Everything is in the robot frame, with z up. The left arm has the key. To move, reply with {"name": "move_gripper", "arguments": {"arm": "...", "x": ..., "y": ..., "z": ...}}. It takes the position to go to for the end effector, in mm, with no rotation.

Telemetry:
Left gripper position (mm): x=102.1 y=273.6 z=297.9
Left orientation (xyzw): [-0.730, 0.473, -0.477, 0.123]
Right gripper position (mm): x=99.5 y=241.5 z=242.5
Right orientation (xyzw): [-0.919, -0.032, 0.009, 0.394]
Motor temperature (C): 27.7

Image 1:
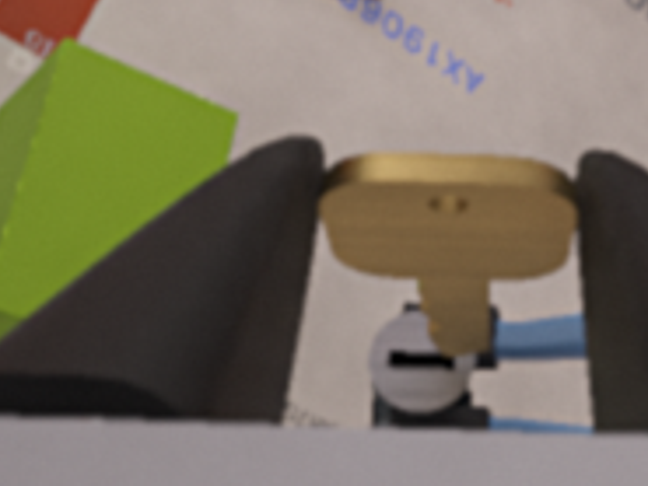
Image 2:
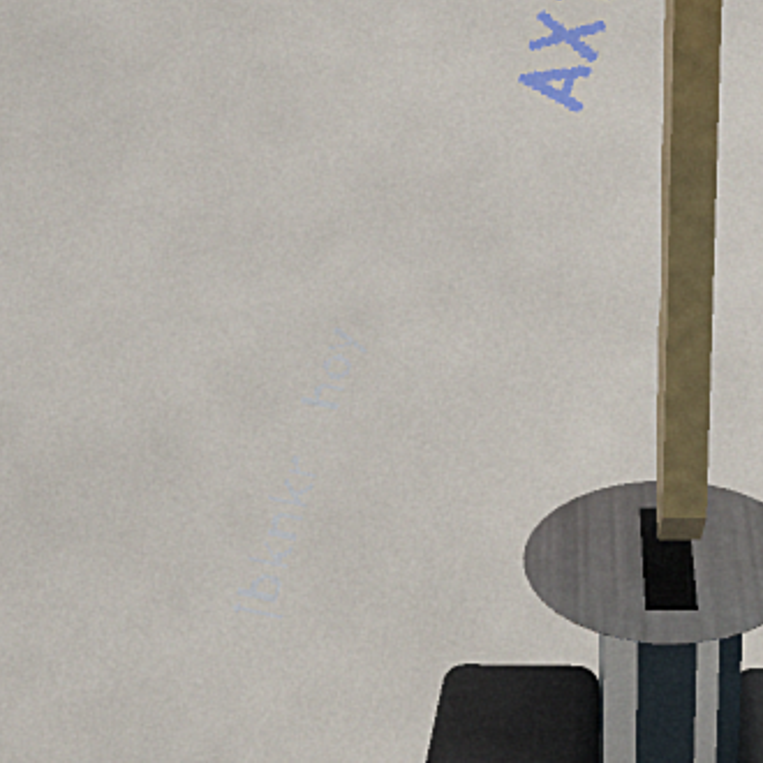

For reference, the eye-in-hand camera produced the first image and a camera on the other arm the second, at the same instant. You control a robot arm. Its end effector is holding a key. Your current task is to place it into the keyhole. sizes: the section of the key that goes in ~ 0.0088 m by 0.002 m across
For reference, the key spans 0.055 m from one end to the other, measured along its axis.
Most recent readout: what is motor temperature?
27.7 C
